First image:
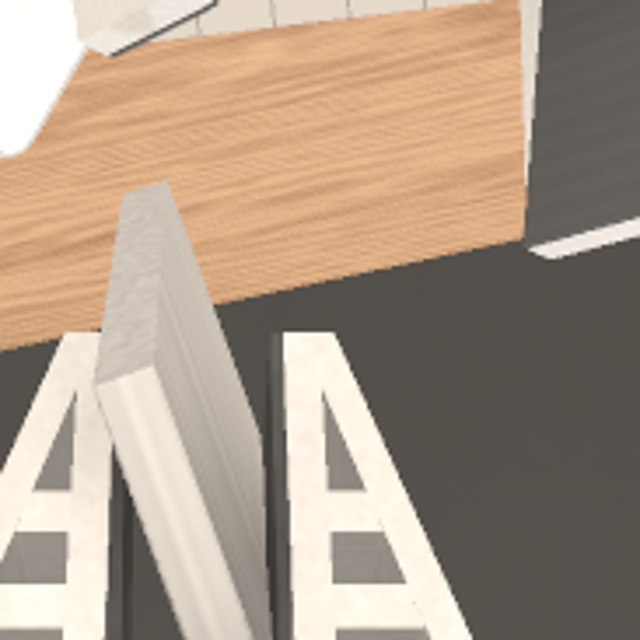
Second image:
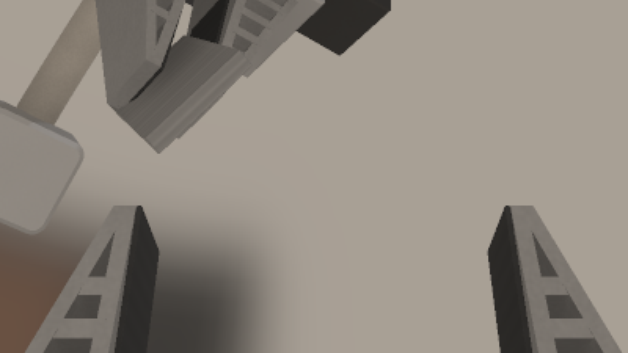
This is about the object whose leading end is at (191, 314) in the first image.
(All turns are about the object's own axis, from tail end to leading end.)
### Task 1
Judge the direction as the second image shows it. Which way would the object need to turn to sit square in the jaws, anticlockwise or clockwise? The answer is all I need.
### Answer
Anticlockwise
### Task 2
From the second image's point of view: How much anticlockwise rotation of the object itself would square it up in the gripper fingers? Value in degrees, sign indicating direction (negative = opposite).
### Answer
20
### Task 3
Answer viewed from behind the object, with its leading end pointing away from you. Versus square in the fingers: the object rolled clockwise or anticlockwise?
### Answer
Anticlockwise
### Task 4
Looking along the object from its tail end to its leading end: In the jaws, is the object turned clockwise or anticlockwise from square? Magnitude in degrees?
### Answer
Anticlockwise, 20°
